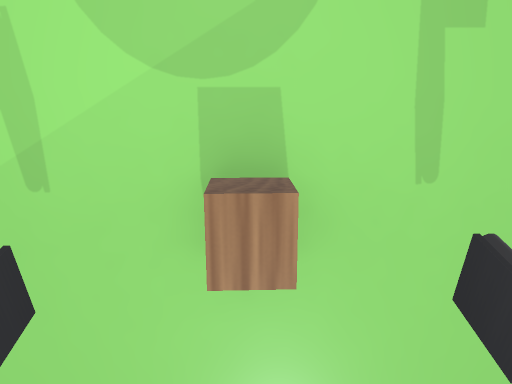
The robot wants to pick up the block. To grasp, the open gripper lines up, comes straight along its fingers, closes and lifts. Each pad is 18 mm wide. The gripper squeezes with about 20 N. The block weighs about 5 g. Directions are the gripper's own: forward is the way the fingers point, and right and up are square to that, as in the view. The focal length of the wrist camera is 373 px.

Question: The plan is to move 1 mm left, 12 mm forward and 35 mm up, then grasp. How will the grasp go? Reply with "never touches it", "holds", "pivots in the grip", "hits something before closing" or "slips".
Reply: never touches it

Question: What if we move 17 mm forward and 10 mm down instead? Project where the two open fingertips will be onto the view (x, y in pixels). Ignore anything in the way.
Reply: (68, 265) and (419, 255)

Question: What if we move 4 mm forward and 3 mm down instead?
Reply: (36, 276) and (449, 265)
